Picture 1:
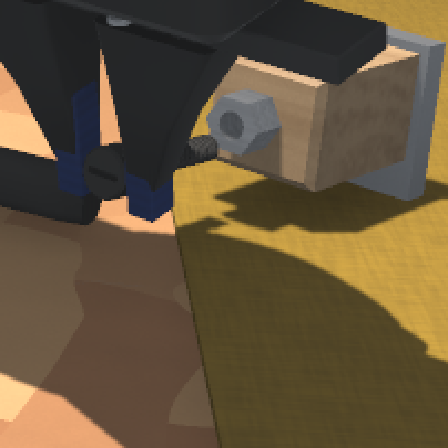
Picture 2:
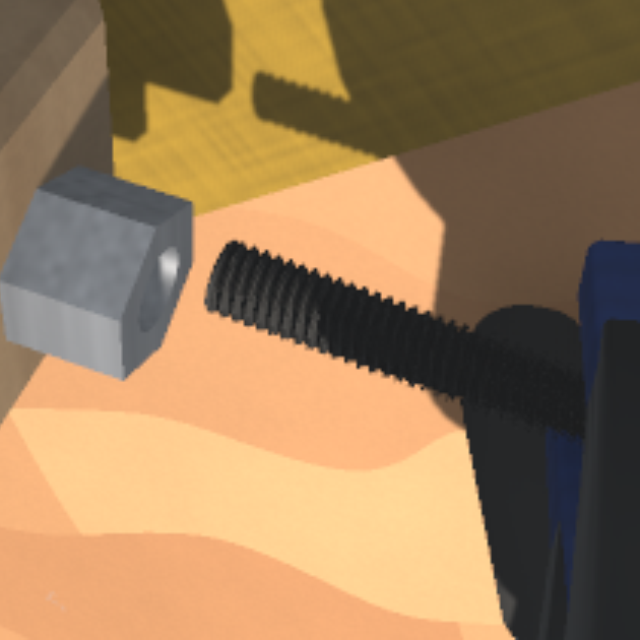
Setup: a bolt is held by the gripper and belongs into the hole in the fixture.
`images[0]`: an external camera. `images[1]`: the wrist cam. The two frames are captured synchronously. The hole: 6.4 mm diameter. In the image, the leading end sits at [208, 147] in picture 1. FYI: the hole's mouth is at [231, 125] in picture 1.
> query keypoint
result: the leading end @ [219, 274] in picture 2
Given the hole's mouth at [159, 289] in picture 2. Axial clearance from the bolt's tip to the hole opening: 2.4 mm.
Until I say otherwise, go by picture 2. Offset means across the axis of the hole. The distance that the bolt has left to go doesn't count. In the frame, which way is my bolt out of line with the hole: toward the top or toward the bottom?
top
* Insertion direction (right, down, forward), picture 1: [0.58, -0.10, 0.81]
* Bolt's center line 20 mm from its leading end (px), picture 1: [151, 161]
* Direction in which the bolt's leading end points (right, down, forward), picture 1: [0.60, -0.08, 0.79]
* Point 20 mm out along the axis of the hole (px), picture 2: [415, 374]
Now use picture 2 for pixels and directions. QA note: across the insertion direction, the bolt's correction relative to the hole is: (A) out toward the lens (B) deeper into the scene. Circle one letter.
A
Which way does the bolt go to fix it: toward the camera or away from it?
Toward the camera, 6.0 mm.
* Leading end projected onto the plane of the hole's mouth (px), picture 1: [215, 145]
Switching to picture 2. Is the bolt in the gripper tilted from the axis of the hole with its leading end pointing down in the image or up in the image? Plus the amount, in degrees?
Up, 2°
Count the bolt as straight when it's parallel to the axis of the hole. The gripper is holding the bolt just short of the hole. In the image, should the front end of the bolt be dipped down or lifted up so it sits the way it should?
down
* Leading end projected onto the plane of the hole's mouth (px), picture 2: [191, 265]
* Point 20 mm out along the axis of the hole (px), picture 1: [176, 141]
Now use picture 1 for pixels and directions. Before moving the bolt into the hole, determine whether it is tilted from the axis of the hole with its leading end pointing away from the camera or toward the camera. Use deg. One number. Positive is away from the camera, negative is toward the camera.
-1
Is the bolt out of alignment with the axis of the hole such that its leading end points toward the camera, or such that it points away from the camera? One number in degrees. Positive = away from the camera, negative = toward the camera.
-1
